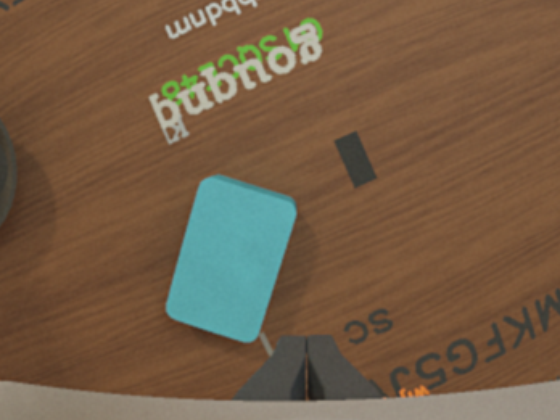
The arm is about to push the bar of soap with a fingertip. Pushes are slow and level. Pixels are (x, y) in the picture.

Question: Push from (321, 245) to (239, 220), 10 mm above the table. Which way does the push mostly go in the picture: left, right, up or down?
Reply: left

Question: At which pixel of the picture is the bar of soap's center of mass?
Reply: (231, 257)

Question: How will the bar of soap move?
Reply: It slides, and turns counterclockwise by about 35° (seen from above).
